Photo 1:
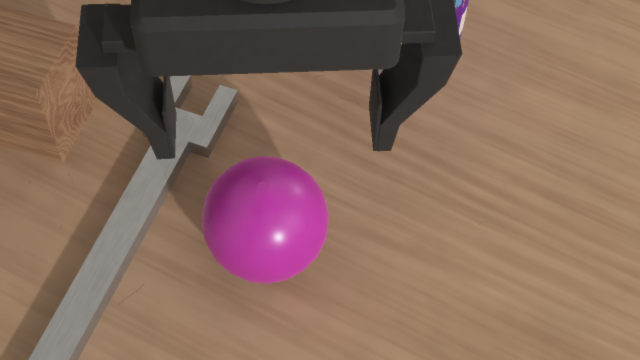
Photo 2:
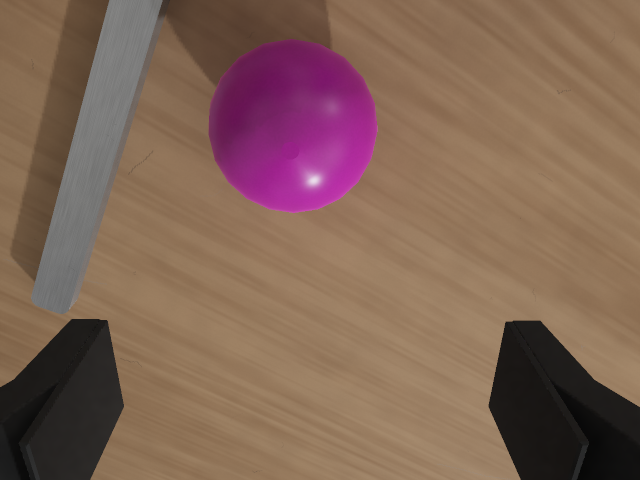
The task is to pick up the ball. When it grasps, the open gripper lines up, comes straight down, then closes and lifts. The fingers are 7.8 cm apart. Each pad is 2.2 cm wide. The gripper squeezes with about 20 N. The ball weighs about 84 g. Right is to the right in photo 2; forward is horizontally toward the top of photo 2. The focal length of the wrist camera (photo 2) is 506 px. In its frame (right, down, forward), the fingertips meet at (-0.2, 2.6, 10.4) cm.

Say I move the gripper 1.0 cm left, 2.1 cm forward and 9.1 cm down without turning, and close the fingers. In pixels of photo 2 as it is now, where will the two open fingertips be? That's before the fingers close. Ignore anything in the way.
(168, 148) and (391, 151)

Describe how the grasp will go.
It slips out of the fingers as they lift.
